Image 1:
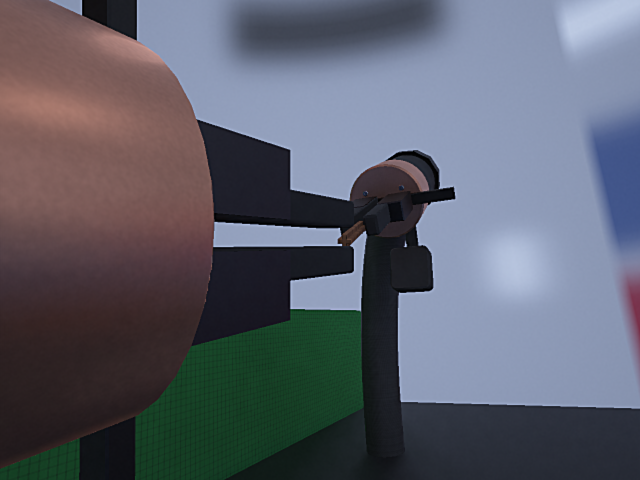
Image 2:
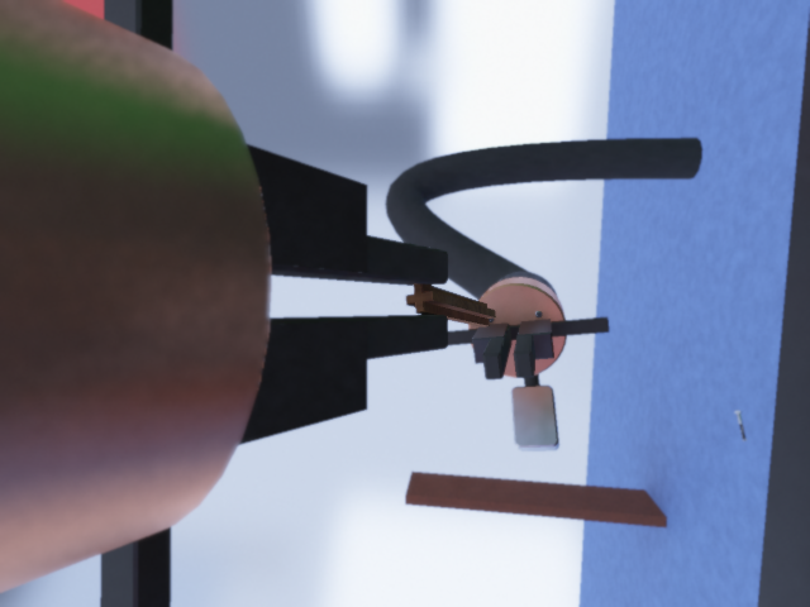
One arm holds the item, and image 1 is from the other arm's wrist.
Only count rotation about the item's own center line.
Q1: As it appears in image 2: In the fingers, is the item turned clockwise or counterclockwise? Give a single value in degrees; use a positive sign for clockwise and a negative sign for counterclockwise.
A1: -8.6
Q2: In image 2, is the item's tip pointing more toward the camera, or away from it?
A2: away
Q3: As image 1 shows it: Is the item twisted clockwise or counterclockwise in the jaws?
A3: clockwise
